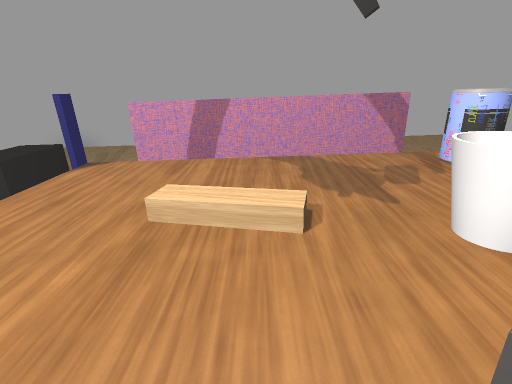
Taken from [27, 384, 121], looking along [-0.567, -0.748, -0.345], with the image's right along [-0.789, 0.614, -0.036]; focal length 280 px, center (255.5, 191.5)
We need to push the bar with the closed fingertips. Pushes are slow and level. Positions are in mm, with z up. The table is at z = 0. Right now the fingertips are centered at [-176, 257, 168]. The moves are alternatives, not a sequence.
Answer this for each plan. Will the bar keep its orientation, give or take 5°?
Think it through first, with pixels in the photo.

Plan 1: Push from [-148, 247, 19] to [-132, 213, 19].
Center of mass: [227, 205]
Path: [323, 215] to [282, 209]
The line of the push goes through the center of mass.
That leaves almost no lever to turn it.
Answer: Yes.

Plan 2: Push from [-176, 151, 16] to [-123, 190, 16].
Center of mass: [227, 205]
Path: [273, 185] to [258, 207]
Looking along the push, its line passes 34 mm left of the center of mass.
Pushing on the left turns it clockwise.
Answer: No.
